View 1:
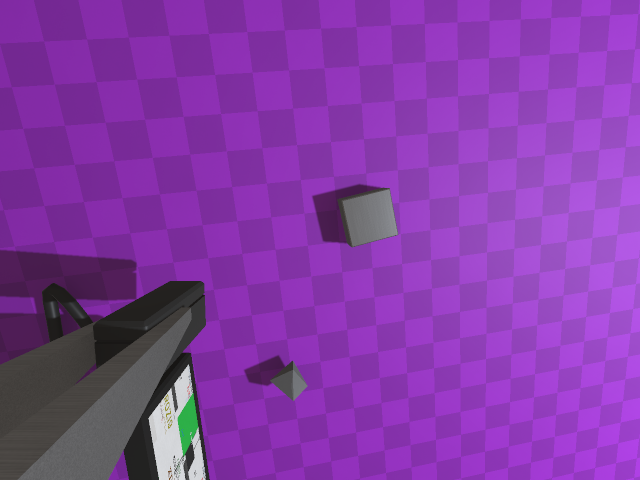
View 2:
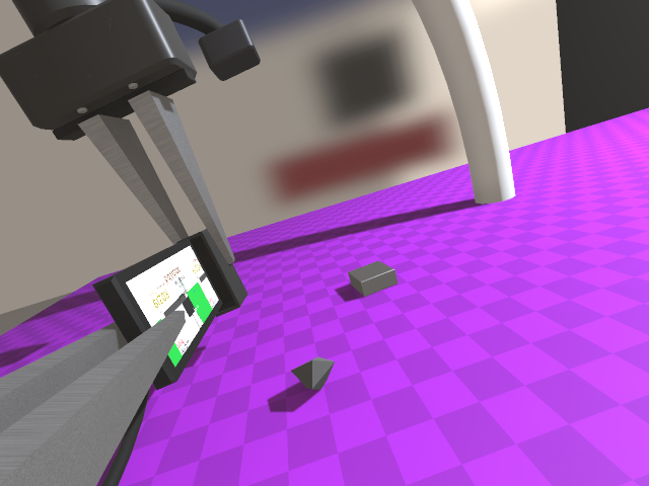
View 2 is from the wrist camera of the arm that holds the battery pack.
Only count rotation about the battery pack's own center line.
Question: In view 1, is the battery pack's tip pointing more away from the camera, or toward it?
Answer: toward
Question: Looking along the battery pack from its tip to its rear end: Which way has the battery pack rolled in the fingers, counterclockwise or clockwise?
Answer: clockwise
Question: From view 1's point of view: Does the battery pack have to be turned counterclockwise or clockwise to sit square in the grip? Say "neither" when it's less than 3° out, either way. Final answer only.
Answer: counterclockwise
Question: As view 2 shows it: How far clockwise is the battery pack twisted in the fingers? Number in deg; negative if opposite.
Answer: -23
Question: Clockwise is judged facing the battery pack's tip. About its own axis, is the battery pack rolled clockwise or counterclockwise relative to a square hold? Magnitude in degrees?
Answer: clockwise, 23°
